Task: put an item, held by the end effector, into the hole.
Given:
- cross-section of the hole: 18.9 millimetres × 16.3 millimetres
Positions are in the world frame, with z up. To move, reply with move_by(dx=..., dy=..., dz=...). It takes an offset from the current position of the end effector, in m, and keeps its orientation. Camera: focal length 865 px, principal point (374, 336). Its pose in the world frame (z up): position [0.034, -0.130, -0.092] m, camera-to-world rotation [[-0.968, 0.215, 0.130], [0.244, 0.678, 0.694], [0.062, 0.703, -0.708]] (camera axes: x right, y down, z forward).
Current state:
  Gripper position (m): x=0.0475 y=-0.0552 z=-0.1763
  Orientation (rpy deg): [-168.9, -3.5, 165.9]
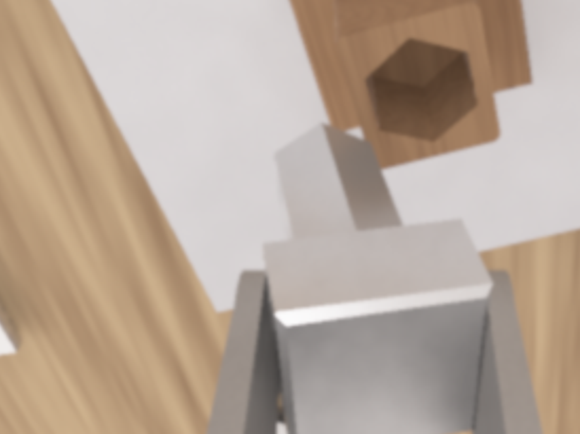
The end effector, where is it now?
x=0.0475 y=-0.0552 z=-0.1763
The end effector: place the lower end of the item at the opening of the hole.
move_by(dx=-0.0176, dy=-0.0043, dz=-0.0085)
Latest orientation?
[-168.9, -3.5, 165.9]
